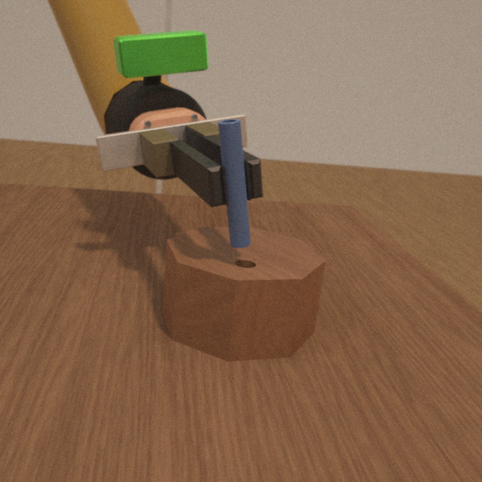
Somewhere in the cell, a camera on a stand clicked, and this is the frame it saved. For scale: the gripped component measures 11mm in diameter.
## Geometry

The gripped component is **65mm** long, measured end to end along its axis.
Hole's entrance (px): [245, 263]
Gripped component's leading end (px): [240, 243]
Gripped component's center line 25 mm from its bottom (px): [236, 199]
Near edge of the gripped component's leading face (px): [240, 248]
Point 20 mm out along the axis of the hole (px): [249, 228]
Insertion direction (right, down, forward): [-0.10, 0.94, 0.32]
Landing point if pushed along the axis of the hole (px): [238, 264]
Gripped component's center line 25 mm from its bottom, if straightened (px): [245, 198]
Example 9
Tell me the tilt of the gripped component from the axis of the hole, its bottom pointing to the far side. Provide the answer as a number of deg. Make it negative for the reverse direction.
4
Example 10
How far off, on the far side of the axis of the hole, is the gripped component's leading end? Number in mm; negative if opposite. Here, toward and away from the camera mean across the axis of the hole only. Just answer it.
-1.6
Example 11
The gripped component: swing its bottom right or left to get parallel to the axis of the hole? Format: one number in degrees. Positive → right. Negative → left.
-11
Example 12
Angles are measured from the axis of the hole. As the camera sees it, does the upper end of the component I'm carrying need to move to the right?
Yes
